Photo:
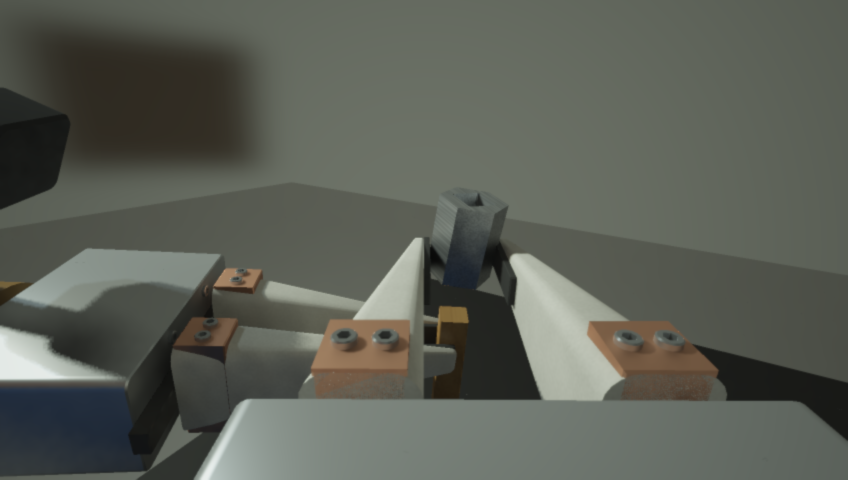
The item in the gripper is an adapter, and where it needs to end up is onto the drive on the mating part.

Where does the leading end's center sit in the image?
[458, 272]

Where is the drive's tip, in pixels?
[453, 314]

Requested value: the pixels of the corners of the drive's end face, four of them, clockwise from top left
[439, 306], [466, 307], [468, 323], [440, 321]

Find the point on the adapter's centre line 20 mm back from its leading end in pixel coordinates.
[467, 231]

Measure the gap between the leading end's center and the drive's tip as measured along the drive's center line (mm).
21

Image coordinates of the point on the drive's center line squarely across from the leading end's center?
[457, 273]

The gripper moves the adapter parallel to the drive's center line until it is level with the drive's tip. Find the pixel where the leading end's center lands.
[453, 314]

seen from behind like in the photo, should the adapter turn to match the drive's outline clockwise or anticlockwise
clockwise

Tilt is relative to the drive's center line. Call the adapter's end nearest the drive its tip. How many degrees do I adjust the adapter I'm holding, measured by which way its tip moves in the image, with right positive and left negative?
6°

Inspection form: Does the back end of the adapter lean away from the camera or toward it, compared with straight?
The back end leans 3° toward the camera.
